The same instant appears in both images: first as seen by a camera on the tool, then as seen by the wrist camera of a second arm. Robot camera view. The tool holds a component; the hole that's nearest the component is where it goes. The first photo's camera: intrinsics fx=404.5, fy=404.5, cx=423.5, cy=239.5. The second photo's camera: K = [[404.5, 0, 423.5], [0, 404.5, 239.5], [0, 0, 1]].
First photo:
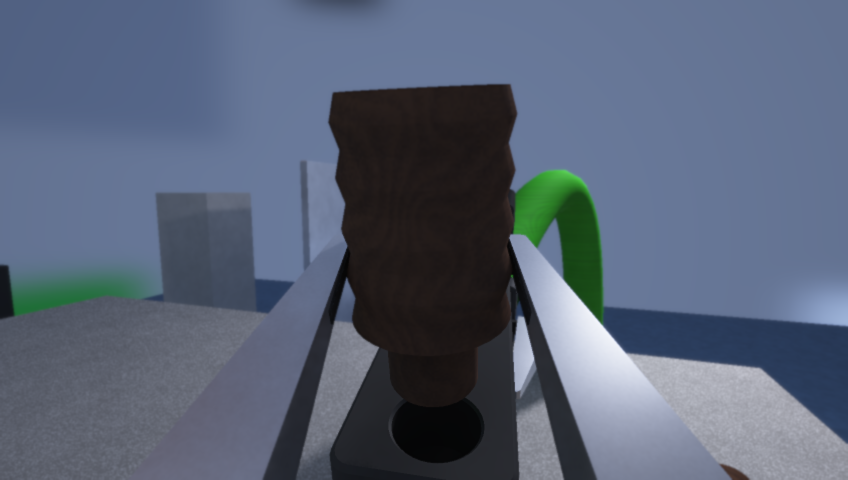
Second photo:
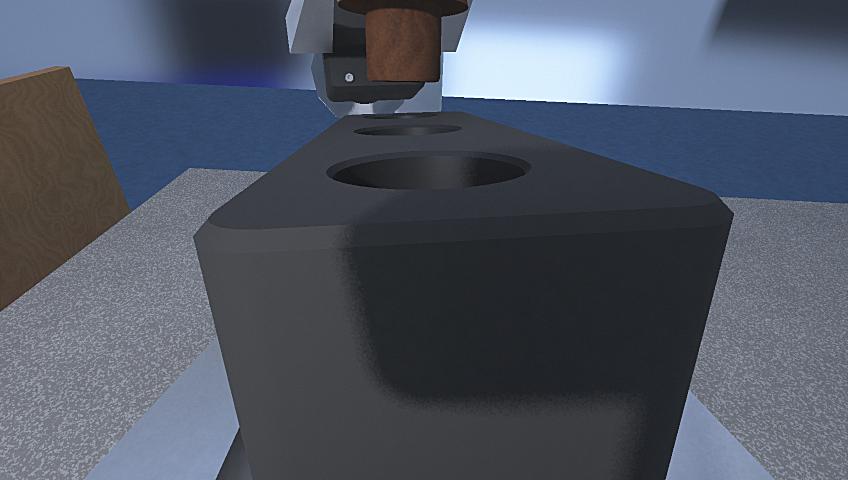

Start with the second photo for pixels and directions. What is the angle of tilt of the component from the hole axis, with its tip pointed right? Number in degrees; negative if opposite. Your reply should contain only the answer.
-2
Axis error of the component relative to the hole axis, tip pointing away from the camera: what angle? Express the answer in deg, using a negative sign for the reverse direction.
0
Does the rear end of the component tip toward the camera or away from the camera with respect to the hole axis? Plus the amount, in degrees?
0 degrees
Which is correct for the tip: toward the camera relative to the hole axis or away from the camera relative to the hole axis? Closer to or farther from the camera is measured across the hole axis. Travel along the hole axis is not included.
Toward
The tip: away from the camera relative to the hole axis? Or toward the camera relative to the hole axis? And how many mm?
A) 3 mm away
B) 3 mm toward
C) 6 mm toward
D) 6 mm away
C
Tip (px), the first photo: [434, 376]
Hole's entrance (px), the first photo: [436, 422]
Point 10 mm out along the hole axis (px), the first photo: [436, 399]
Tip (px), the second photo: [403, 81]
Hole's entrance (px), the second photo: [400, 115]
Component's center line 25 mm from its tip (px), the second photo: [403, 14]
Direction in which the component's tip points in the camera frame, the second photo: [-0.01, 0.94, 0.35]
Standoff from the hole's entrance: 14 mm
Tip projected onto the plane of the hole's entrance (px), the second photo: [405, 116]
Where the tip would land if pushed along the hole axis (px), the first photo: [433, 409]
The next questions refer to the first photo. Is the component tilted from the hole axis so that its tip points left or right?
Right
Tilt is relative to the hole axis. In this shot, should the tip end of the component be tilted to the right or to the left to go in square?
It should be tilted to the left.
